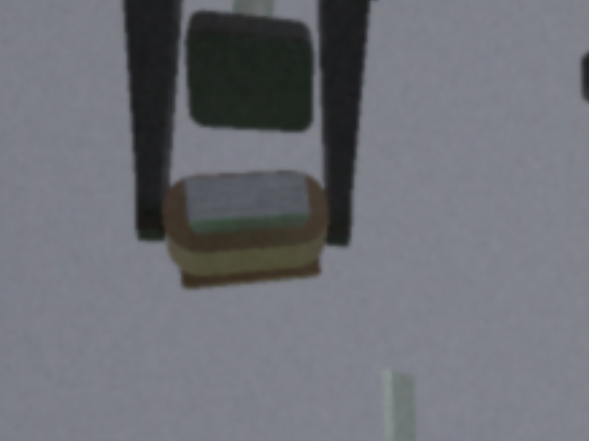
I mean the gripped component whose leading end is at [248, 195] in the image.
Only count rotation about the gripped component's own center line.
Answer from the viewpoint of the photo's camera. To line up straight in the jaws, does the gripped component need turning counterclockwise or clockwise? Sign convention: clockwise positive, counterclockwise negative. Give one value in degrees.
7
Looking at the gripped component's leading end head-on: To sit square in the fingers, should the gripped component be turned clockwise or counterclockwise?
clockwise
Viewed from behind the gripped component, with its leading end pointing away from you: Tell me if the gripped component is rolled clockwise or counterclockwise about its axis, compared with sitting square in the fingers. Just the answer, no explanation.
clockwise
